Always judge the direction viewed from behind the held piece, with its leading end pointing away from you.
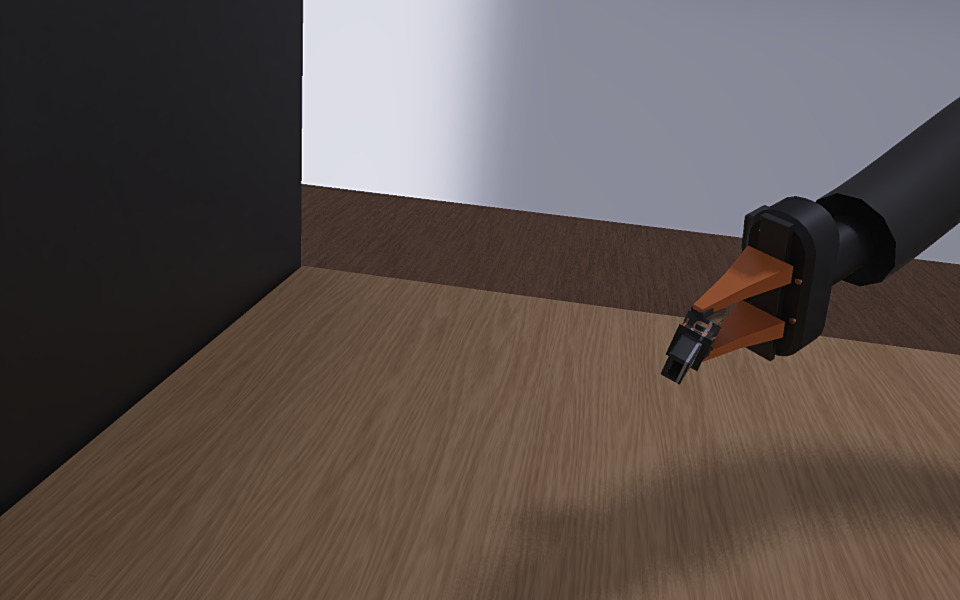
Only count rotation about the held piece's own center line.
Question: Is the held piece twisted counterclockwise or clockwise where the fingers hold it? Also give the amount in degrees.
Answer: 17° counterclockwise

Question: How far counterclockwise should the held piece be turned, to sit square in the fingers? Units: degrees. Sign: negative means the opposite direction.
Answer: -17
